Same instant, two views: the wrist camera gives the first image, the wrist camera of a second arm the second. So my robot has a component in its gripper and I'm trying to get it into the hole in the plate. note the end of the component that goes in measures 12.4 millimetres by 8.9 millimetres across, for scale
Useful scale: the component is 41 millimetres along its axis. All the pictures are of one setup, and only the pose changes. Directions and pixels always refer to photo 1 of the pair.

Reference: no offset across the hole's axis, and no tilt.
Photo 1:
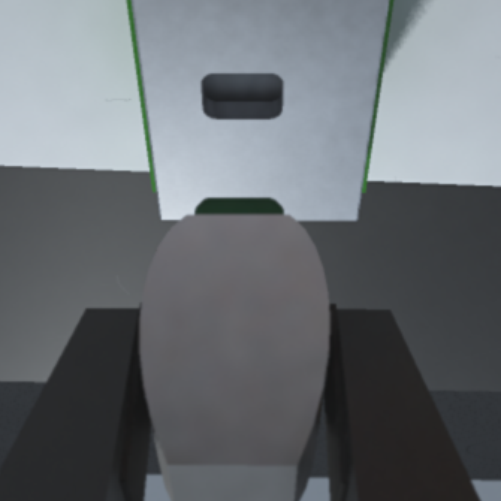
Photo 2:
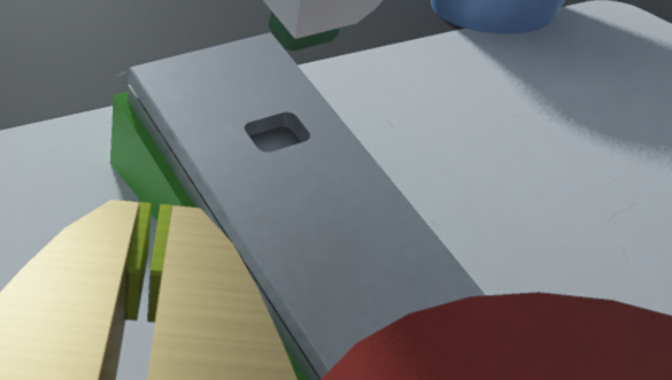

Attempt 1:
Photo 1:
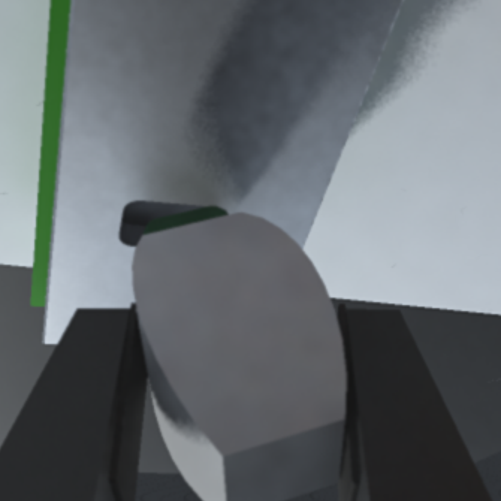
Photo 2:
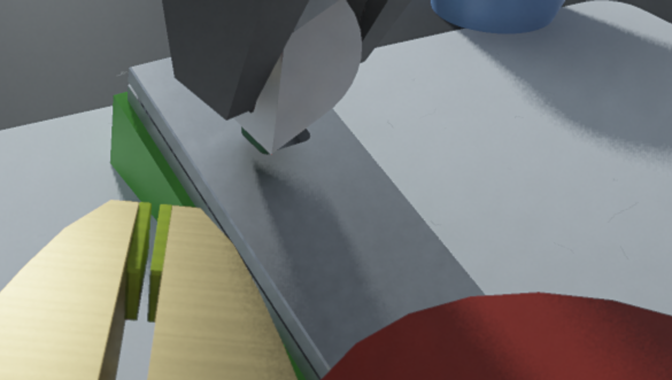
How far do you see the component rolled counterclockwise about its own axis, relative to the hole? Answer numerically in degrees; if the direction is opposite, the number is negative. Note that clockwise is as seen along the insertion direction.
14

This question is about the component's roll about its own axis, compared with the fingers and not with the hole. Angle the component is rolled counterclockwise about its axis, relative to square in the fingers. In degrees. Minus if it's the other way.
1

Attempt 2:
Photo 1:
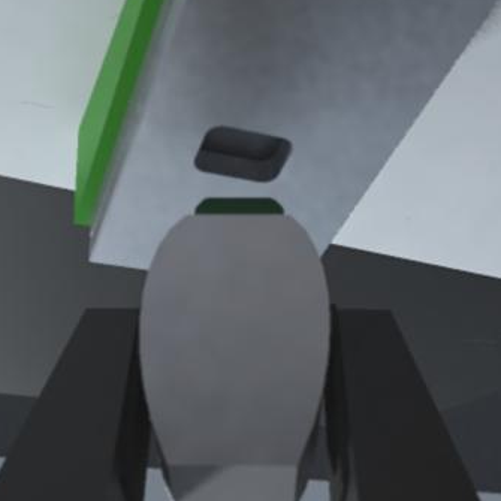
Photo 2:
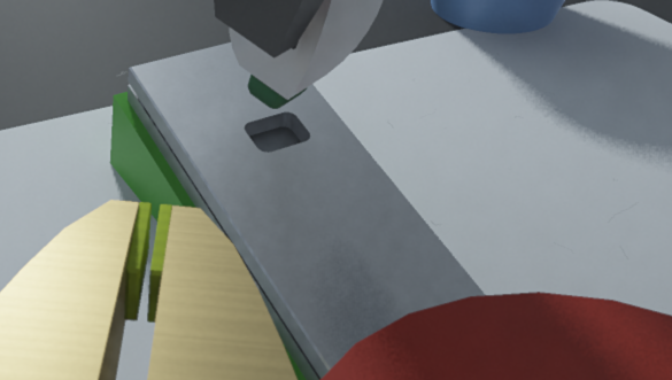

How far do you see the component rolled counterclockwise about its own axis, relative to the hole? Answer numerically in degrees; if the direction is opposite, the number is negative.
21

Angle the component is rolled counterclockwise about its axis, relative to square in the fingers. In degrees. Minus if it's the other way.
0

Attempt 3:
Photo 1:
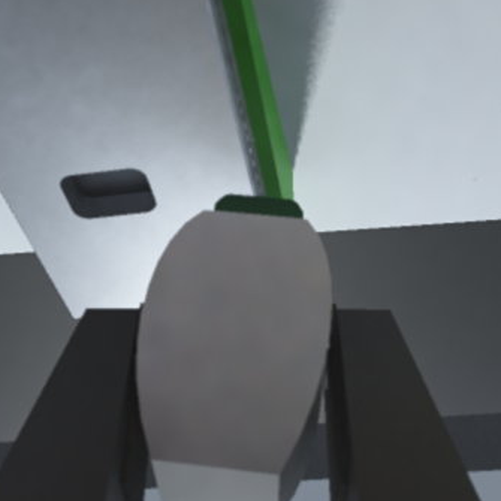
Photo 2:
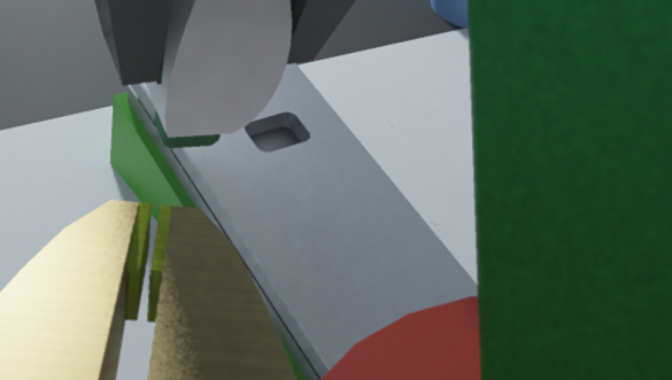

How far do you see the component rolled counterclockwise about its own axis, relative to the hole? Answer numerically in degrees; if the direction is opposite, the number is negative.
-9

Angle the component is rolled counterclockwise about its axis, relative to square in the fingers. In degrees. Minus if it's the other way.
0

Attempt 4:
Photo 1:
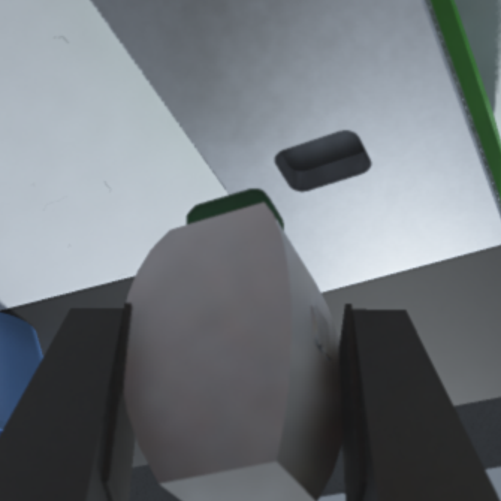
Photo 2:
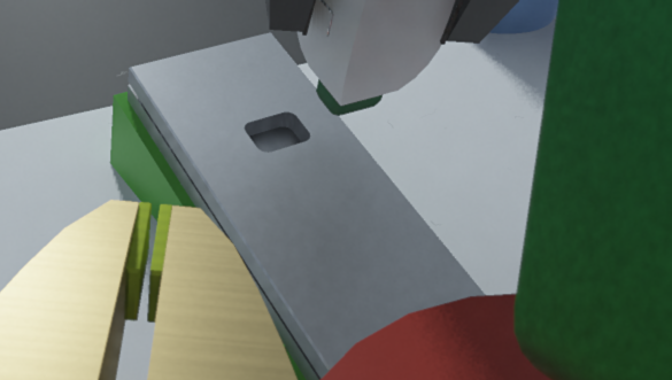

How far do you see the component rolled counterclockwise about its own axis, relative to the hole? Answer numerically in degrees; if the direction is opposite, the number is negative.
-3

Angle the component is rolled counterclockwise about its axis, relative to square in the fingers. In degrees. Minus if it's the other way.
22
